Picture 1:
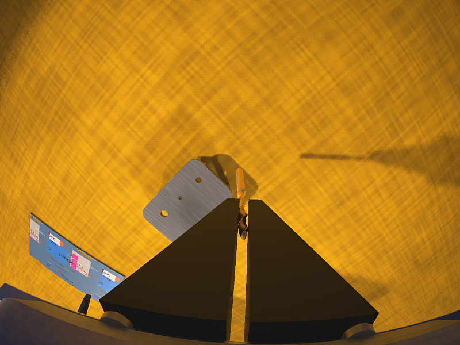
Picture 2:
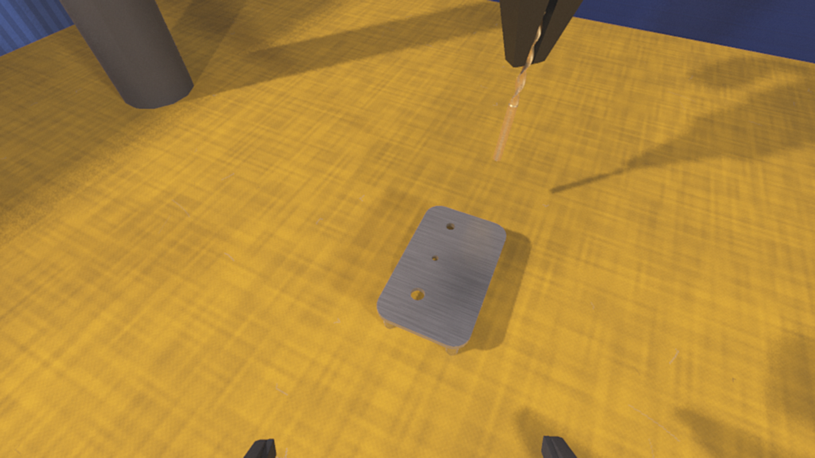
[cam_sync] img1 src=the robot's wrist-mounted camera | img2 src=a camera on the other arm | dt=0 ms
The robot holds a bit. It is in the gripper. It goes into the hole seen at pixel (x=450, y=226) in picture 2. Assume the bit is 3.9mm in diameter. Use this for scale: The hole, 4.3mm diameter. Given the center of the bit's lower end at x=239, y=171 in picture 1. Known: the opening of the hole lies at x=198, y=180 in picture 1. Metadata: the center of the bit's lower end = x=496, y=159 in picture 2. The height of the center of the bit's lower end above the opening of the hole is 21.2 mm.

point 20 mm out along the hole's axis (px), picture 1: x=192, y=191
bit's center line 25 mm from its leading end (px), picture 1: x=240, y=188
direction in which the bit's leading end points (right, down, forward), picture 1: [0.01, -0.34, 0.94]
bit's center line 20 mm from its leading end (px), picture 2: x=507, y=123
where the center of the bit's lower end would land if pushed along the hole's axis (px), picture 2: x=489, y=190
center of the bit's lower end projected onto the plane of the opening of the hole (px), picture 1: x=240, y=160
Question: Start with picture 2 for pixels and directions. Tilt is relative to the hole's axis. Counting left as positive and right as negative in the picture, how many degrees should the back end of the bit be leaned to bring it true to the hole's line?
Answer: 3°
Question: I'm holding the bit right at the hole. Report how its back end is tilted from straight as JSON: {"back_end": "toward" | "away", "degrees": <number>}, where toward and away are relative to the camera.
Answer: {"back_end": "away", "degrees": 2}
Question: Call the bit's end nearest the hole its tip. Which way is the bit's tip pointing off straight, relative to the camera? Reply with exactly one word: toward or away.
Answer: toward
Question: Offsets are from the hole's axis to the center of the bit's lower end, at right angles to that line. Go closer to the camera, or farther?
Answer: Closer.
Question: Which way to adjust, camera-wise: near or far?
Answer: Near.
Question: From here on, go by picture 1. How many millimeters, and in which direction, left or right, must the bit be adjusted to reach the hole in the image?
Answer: 23 mm, left
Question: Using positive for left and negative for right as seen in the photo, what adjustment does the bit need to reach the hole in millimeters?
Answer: +23 mm
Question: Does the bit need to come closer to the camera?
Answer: No.
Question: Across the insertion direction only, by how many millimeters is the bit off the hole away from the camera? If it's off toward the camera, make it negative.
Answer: -23 mm
